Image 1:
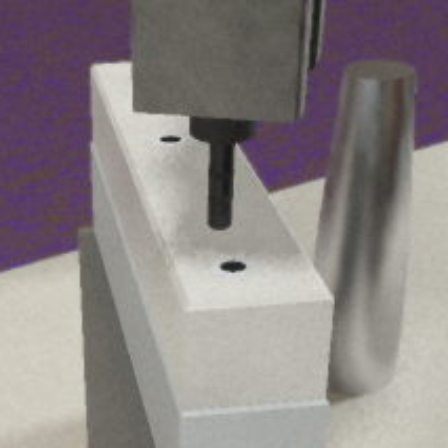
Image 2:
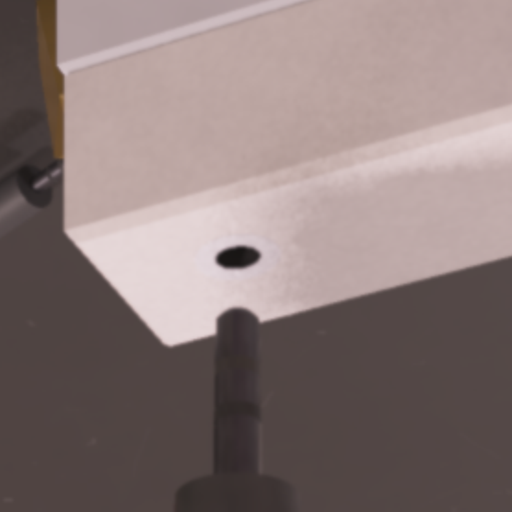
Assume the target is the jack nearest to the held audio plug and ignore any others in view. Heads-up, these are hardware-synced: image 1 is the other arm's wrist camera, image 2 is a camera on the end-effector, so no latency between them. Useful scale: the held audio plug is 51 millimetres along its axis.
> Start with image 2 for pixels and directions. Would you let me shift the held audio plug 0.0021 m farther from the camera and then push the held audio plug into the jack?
No. Tilt the held audio plug's tail end 5 degrees right, pivoting on its tip. Then make that move, and guide it straight in.
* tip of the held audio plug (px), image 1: [219, 226]
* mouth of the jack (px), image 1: [233, 266]
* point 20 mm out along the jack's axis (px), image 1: [237, 127]
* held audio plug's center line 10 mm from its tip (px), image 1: [221, 159]
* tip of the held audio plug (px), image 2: [237, 314]
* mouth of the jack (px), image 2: [237, 257]
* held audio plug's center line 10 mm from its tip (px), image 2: [237, 441]
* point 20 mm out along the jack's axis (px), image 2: [261, 504]
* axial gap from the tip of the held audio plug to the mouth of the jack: 0.0061 m
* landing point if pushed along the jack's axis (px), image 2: [231, 244]
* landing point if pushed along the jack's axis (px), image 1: [218, 267]
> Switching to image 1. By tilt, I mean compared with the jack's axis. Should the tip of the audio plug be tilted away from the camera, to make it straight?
No
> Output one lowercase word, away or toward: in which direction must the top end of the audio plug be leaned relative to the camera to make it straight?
away
